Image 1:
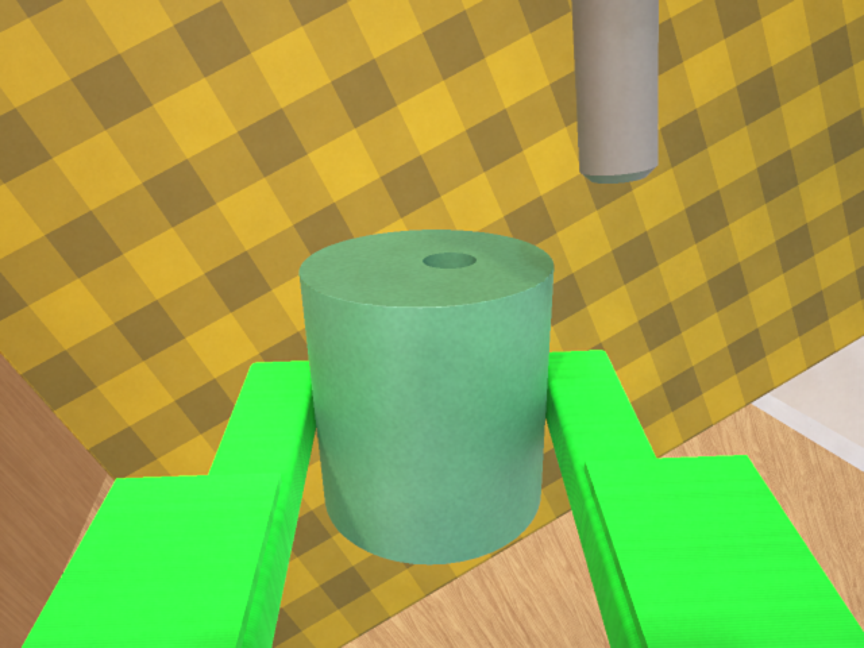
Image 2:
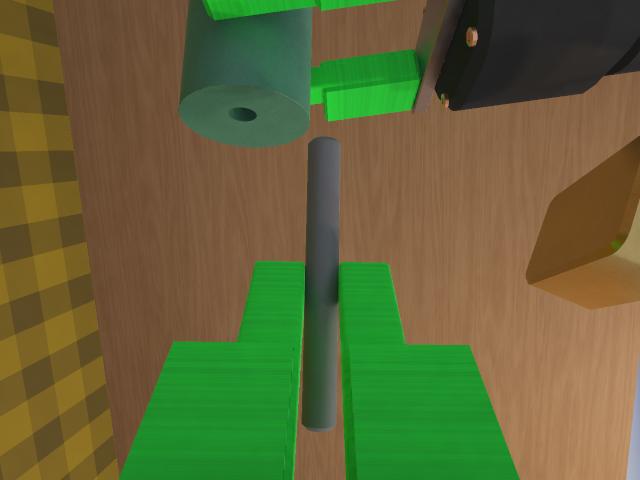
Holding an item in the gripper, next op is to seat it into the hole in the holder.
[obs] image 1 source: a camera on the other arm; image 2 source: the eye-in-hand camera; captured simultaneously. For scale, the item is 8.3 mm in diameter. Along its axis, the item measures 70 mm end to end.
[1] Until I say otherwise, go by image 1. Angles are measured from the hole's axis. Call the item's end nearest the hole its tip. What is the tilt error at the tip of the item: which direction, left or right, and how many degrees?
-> Right, 7°
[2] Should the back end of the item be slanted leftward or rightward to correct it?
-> It should be slanted rightward.
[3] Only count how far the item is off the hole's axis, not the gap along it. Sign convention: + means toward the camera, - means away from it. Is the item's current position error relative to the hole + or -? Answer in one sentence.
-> The error is +.
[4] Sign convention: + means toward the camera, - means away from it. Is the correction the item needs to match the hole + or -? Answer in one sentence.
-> The correction is -.
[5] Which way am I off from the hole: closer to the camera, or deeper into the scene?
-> Closer to the camera.
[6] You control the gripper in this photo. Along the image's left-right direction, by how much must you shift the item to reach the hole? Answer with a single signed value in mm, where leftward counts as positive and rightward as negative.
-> +21.5 mm
